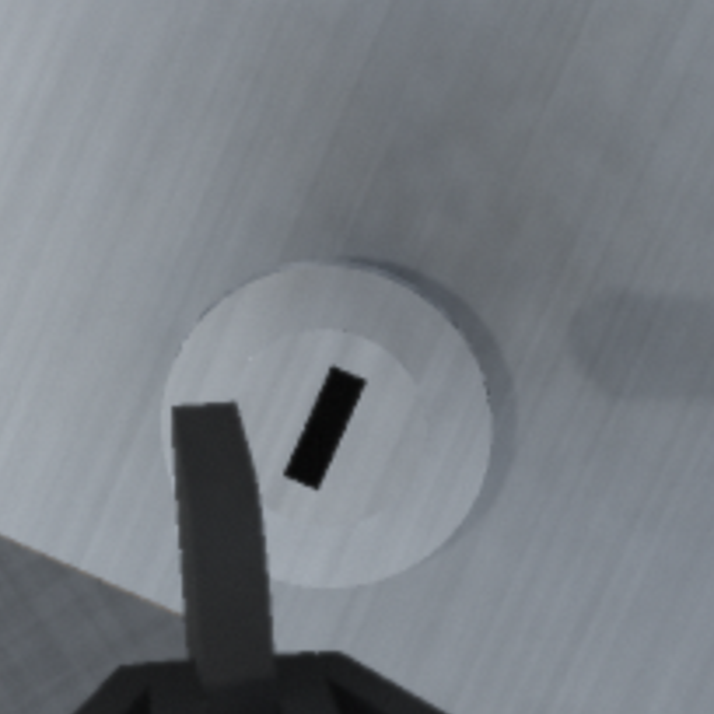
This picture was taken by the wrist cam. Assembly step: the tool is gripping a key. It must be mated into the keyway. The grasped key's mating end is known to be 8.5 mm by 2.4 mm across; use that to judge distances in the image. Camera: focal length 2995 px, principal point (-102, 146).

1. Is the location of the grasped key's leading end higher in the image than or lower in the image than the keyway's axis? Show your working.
Tip at (193, 487), keyway at (324, 428)
Gap along the axis ≈ 35.8 mm
Pushed straight in, it lands at (225, 376)
Its miss has a component of 48.6 px up in the image
Scale that way ≈ 13.56 px/mm
Offset = 48.6 / 13.56 = 3.6 mm
Final answer: Higher
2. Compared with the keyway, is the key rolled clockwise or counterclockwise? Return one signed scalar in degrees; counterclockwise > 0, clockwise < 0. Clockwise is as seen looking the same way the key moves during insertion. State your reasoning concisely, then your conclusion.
Across its tip, its midline runs from (173, 489) to (212, 486)
Matched to the keyway, that would run from (175, 480) to (211, 495)
So it's rolled about 27° counterclockwise
Final answer: +27
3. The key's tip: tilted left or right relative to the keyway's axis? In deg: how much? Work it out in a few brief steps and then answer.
Tip at (193, 487)
30 mm back along its center line: (224, 650)
If it were straight, that would be at (155, 620)
The difference has a component of 69.7 px right
At about 19.65 px/mm, that's 69.7 / 19.65 = 3.5 mm
Its rear end leans asin(3.5 / 30) = 7° that way, so its tip points left
Final answer: 7° left
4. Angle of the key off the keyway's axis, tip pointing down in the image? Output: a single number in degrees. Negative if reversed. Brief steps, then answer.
Tip at (193, 487)
30 mm back along its center line: (224, 650)
If it were straight, that would be at (155, 620)
The difference has a component of 27.9 px down in the image
At about 19.08 px/mm, that's 27.9 / 19.08 = 1.5 mm
Its rear end leans asin(1.5 / 30) = 3° that way, so its tip points up in the image
Final answer: -3
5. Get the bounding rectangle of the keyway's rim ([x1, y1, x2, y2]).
[282, 364, 367, 491]
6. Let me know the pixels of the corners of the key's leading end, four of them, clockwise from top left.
(172, 468), (211, 466), (214, 506), (175, 509)
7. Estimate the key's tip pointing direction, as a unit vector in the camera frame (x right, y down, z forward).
[0.04, -0.16, 0.99]
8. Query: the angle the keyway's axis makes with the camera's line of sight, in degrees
12
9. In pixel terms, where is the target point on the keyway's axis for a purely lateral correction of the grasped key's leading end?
(312, 550)
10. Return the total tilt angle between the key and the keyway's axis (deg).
7
